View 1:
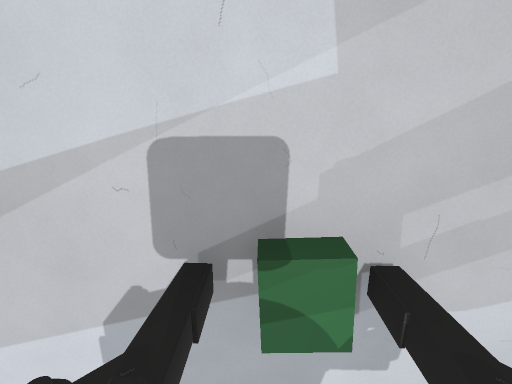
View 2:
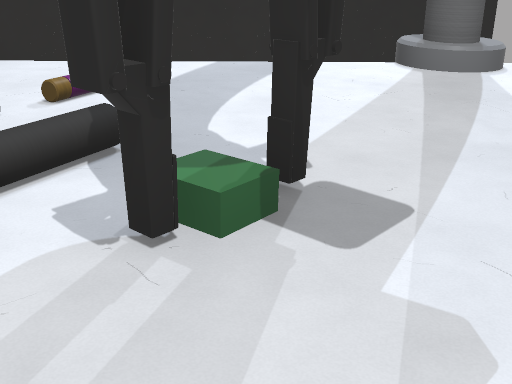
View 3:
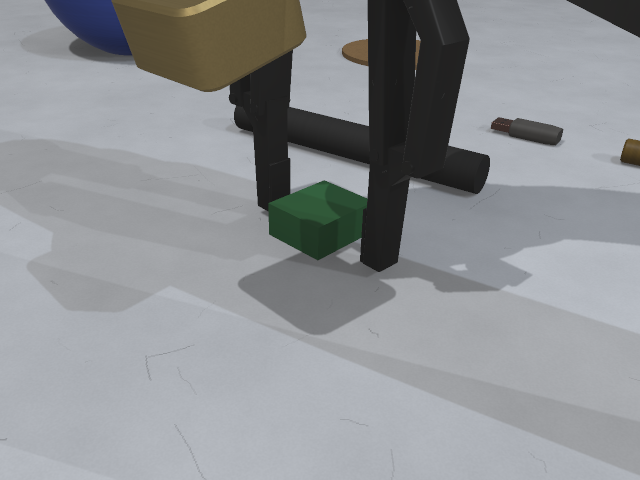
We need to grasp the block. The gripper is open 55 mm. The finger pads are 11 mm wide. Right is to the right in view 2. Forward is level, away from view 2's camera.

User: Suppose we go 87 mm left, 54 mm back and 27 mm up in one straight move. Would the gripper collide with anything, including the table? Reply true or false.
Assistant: true
